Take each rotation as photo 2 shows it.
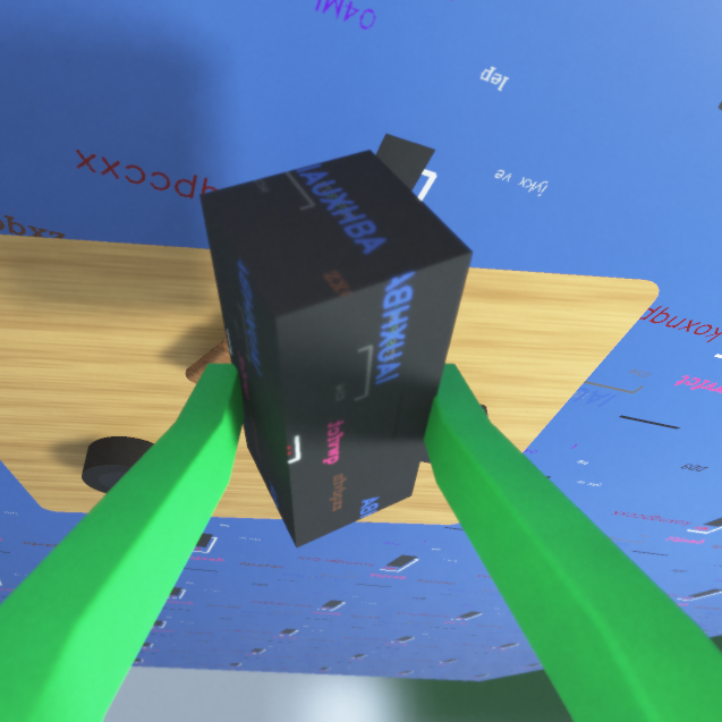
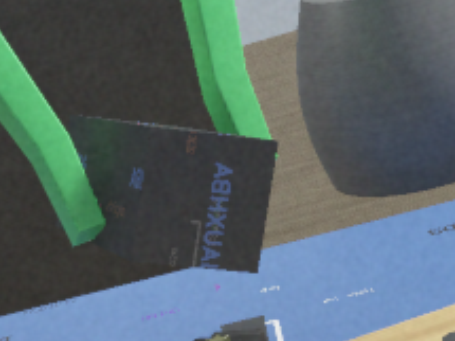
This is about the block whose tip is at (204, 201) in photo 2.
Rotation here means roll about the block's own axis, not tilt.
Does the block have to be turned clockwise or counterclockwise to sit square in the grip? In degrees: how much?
counterclockwise, 26°
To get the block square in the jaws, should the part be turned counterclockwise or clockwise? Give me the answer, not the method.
counterclockwise
